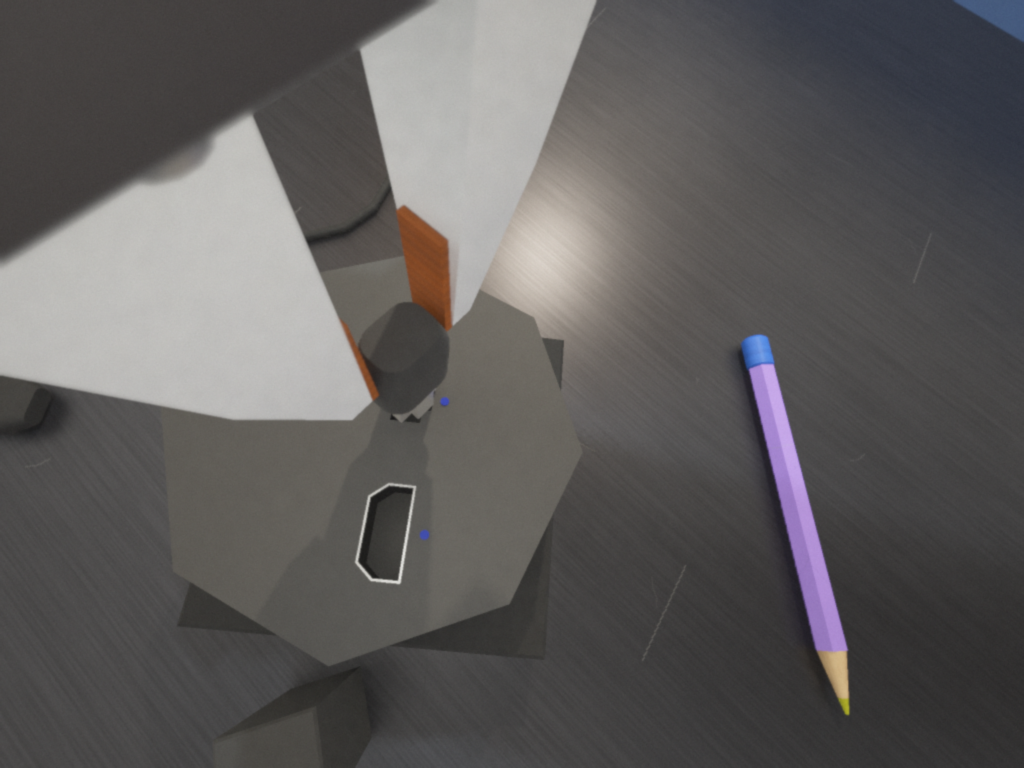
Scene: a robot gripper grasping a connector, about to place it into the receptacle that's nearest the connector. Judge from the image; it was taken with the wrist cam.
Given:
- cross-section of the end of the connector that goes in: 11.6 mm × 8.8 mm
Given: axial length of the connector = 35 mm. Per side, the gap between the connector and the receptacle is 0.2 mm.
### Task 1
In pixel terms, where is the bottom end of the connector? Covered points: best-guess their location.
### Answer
[409, 396]

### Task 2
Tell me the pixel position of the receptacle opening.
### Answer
[409, 397]

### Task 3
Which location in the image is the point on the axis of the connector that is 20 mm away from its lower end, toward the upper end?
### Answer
[404, 366]

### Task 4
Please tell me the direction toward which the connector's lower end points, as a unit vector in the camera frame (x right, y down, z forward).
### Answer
[-0.15, 0.33, 0.93]

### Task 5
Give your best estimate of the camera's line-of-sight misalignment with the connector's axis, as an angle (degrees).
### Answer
18

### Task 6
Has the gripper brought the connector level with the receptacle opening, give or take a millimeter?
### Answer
Yes

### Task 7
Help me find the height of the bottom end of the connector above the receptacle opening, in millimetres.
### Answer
0.5

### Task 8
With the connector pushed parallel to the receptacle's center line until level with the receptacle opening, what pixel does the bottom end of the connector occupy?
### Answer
[409, 397]

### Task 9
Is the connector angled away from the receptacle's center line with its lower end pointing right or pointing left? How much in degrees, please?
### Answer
3° left

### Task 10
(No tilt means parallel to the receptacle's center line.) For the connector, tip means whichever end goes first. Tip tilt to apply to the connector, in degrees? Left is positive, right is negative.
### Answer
-3°

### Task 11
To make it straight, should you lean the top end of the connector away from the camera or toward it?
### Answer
away

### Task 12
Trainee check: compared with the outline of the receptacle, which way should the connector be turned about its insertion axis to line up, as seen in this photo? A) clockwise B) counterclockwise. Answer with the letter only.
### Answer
B

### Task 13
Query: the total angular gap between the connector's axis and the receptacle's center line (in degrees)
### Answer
4
